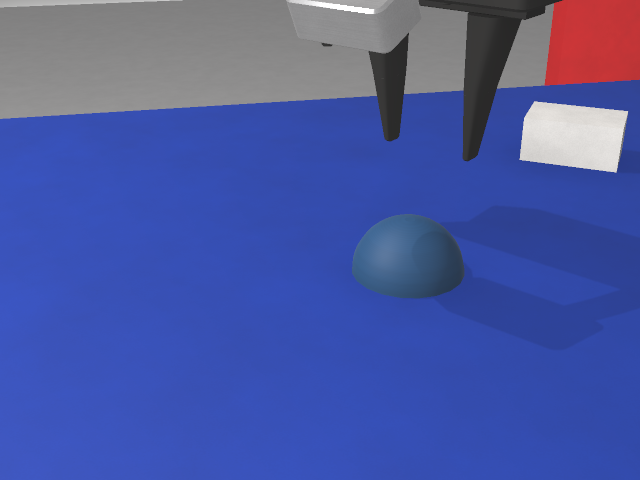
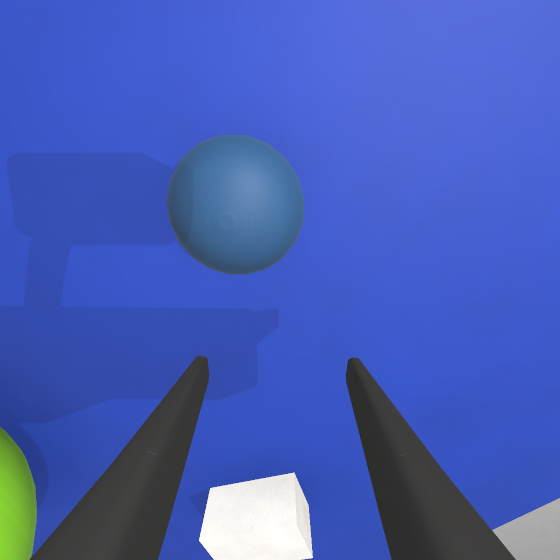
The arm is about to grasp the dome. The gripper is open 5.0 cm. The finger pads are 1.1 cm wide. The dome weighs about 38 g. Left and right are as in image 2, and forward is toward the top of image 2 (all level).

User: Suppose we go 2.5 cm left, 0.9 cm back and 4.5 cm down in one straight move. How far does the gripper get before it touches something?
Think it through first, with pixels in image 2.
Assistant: Path of the gripper's tip: (277, 367) to (230, 321)
Height above the table: 5.4 cm to 0.9 cm
Nothing is in the way.
Answer: All the way
